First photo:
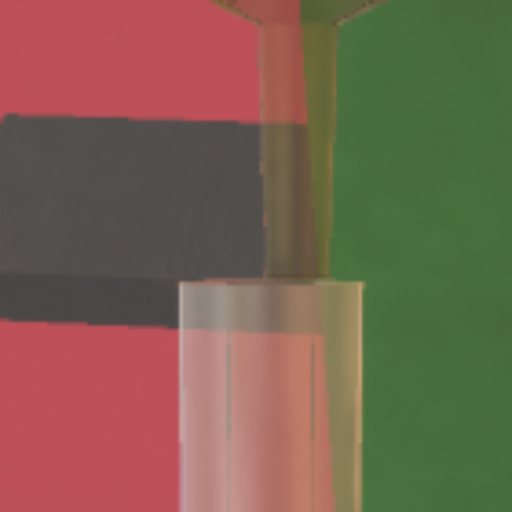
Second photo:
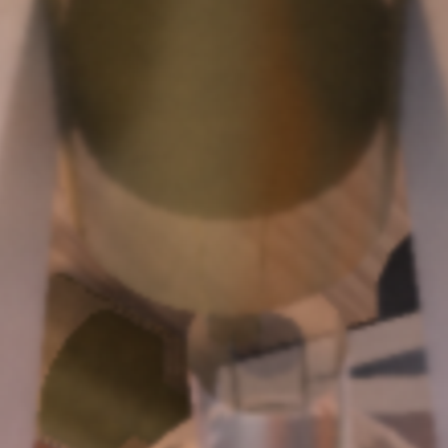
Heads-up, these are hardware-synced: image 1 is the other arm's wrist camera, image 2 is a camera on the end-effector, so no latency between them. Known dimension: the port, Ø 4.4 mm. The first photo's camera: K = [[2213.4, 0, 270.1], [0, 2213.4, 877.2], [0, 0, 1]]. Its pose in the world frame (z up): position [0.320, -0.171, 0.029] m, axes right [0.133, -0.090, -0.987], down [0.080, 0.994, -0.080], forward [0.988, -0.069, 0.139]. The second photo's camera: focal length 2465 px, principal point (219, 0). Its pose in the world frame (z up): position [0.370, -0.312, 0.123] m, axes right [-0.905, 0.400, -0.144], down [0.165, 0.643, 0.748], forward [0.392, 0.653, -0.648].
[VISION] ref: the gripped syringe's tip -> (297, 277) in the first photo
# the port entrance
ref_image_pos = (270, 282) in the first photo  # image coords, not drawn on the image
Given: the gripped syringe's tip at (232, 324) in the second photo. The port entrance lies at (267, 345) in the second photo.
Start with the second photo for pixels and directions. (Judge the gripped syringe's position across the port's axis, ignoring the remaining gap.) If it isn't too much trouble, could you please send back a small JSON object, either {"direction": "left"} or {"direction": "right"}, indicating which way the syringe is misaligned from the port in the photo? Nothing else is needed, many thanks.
{"direction": "left"}
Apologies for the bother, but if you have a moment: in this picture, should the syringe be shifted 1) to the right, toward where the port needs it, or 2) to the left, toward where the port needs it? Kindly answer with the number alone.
1
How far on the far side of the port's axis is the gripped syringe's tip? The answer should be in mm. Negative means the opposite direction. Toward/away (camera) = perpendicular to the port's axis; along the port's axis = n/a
1.4
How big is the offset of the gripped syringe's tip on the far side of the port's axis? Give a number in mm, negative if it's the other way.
1.4
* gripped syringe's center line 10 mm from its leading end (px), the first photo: (297, 66)
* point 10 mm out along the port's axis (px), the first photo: (270, 68)
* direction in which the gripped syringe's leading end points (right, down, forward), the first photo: [0.00, 0.95, 0.32]
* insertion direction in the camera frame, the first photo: [0.00, 0.96, 0.29]
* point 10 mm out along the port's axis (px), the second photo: (260, 247)
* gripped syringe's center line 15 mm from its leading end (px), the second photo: (229, 172)
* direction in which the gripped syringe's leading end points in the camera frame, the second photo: [0.01, 0.63, 0.78]
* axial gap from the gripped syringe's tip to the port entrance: 0.2 mm
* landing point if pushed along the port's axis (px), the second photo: (232, 325)
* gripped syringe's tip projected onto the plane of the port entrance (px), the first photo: (297, 281)
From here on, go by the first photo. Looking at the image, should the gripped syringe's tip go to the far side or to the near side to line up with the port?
near side
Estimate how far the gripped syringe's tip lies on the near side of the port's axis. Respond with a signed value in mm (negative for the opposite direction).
-1.9
